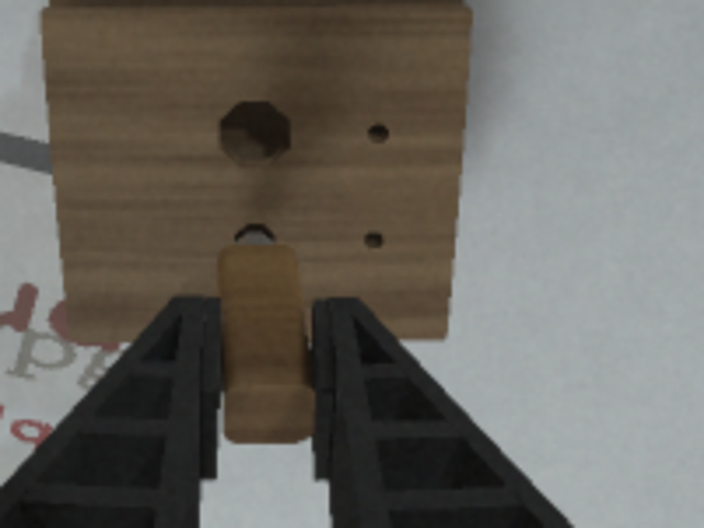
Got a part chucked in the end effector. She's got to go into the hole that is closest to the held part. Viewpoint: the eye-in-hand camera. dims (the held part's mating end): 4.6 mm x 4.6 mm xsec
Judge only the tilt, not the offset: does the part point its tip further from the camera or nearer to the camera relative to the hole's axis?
Nearer
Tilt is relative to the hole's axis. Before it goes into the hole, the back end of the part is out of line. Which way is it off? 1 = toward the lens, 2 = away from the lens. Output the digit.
2
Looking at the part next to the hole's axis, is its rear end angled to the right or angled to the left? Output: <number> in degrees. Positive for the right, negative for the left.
3
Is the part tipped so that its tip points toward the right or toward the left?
Its tip points toward the left.
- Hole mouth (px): (255, 241)
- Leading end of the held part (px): (254, 244)
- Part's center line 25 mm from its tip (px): (266, 385)
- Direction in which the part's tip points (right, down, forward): [-0.05, -0.40, 0.92]
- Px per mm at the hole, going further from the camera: 7.1
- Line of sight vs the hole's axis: 31°
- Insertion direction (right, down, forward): [0.00, -0.33, 0.94]
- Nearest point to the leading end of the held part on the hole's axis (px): (255, 252)
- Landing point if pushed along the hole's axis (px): (254, 233)
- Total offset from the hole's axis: 1.1 mm
